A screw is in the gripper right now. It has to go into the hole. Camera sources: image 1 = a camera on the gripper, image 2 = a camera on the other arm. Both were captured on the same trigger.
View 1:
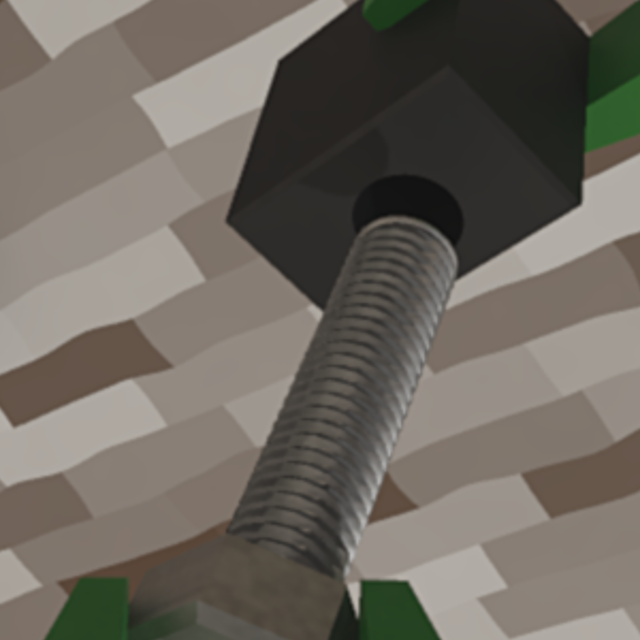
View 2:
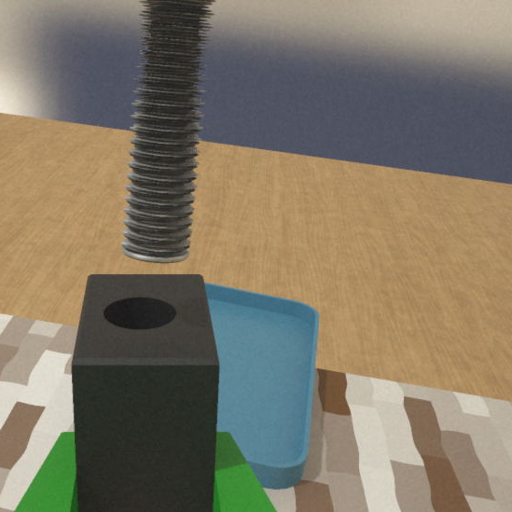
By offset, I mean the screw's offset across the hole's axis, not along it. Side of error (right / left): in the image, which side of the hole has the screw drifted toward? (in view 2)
Right
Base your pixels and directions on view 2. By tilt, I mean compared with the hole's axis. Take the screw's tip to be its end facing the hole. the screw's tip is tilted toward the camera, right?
yes
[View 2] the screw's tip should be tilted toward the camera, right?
no
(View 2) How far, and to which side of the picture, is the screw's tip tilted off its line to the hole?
4.7° to the left
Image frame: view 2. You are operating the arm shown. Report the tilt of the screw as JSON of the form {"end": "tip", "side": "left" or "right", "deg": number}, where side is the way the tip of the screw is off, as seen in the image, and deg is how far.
{"end": "tip", "side": "left", "deg": 4.7}
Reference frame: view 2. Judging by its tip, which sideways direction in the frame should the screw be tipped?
Right
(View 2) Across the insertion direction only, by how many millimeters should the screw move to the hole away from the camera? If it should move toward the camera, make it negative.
+3.4 mm
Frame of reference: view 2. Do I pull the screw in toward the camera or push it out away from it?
Push it out away from the camera, 3.4 mm.
